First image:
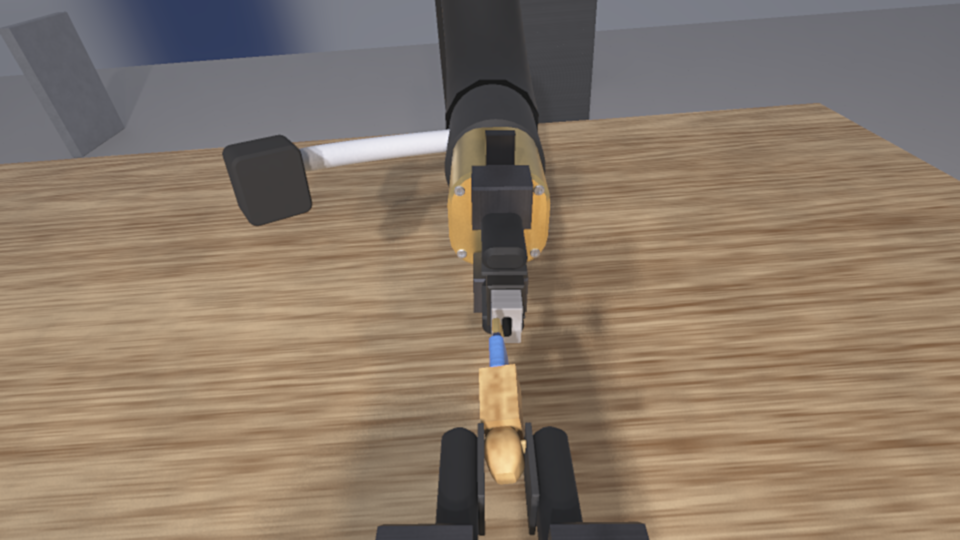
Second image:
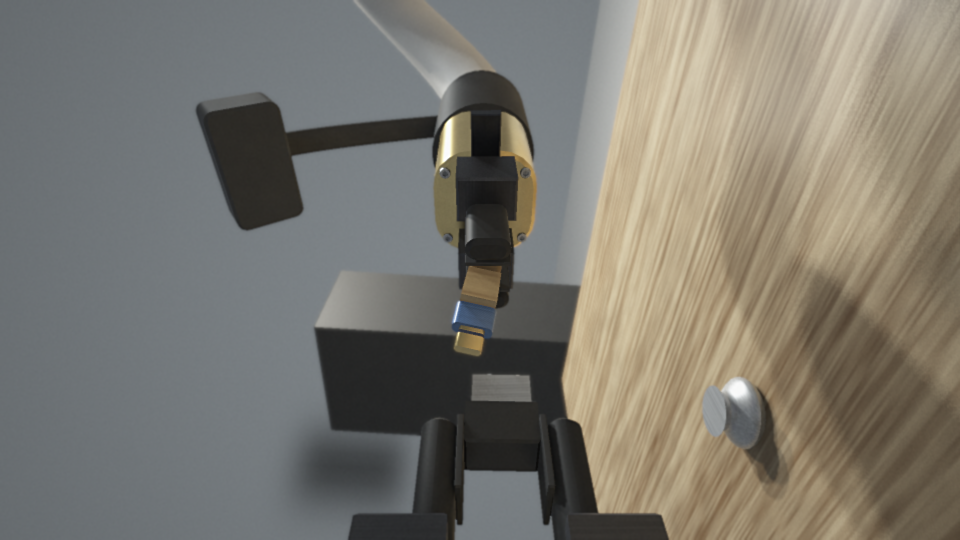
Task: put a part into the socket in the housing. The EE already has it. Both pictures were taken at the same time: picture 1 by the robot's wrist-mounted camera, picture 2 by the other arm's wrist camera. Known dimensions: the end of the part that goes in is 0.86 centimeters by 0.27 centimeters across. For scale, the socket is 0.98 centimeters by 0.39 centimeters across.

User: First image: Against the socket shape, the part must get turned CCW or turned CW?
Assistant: CW

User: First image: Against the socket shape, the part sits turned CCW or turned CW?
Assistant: CCW

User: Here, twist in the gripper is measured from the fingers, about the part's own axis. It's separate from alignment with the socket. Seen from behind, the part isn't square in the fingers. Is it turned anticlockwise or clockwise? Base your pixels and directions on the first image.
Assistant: anticlockwise

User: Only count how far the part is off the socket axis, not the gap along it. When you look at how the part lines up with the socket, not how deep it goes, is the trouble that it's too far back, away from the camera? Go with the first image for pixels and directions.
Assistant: No

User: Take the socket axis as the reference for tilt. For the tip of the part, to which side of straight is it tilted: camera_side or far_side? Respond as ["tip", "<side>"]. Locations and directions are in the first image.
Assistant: ["tip", "camera_side"]

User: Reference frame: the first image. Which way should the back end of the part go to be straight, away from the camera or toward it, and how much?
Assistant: Toward the camera, 6 degrees.

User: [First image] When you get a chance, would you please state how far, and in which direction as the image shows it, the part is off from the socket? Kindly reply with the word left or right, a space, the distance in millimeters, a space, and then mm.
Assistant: left 3.1 mm

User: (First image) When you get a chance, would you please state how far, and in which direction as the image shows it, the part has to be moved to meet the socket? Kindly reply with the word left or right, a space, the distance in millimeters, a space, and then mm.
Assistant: right 3.1 mm
